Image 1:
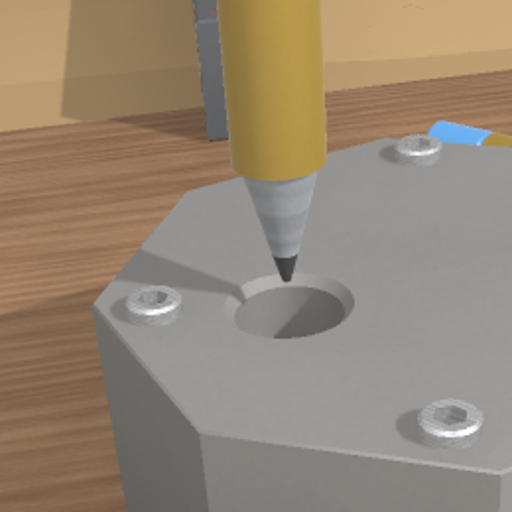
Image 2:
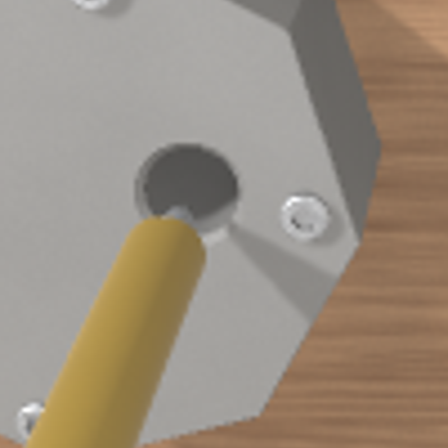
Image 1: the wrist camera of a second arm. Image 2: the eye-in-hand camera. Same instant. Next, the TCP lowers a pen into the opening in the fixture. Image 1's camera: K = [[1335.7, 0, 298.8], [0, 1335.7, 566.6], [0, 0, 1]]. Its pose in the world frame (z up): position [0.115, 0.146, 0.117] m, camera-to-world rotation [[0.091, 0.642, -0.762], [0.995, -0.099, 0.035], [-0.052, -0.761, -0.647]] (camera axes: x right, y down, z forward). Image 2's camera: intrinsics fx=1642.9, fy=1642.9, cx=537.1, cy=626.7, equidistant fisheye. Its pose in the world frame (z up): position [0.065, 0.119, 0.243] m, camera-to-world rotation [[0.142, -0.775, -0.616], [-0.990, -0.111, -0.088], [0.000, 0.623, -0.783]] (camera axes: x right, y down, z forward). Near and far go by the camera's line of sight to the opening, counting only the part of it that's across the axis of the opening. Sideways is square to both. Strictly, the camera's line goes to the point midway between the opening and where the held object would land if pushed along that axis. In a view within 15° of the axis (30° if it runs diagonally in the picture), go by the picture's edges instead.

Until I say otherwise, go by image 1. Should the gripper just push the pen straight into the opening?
Yes. It's lined up and straight, so slide it straight in.

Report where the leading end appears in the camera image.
(286, 280)

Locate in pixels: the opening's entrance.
(288, 304)

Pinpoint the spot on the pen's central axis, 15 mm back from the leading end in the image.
(279, 160)

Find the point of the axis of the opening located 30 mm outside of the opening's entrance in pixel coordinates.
(272, 54)

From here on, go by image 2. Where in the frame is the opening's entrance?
(190, 195)

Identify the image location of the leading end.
(186, 207)

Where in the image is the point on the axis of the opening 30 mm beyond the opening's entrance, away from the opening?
(145, 294)

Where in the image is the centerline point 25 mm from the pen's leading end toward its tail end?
(149, 289)

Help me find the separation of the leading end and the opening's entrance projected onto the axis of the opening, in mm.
3 mm

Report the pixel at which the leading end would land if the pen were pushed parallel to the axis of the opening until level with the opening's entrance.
(190, 197)

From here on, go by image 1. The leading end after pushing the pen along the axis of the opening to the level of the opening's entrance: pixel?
(288, 303)
